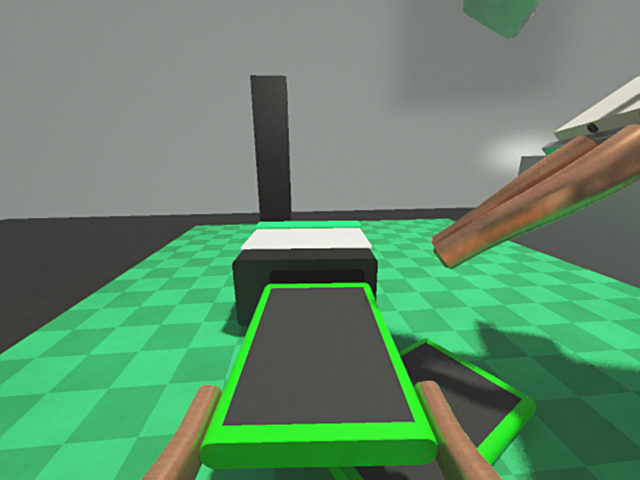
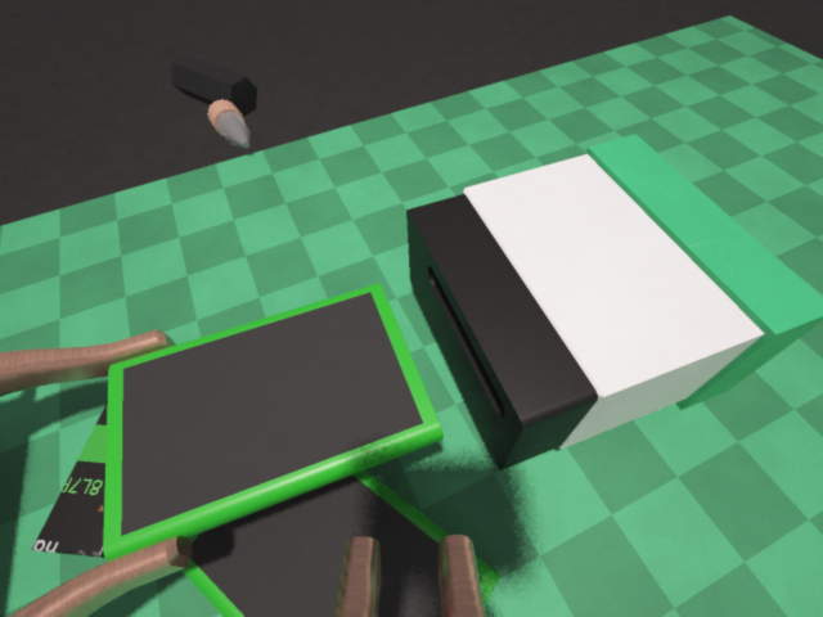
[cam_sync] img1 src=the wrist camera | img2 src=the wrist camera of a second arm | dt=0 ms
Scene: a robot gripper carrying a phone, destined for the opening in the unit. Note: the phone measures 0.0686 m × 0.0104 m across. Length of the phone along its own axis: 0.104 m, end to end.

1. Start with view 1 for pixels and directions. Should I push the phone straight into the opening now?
Yes. It's lined up and straight, so guide it straight in.

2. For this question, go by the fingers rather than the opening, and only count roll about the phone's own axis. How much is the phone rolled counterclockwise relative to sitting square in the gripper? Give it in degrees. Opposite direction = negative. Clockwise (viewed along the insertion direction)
0.0
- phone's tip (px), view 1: [317, 291]
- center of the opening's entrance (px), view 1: [317, 277]
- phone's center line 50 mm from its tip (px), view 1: [317, 338]
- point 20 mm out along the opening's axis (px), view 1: [317, 289]
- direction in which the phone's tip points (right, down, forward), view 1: [-0.01, -0.27, 0.96]
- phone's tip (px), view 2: [408, 353]
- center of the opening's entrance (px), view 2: [461, 335]
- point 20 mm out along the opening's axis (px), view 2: [412, 351]
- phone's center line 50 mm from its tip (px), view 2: [276, 398]
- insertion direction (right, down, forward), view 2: [0.94, -0.30, 0.18]
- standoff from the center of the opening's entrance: 21.9 mm
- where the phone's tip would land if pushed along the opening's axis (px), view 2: [461, 335]
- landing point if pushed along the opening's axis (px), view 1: [317, 277]

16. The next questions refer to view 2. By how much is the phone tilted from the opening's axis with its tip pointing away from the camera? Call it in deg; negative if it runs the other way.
0.0
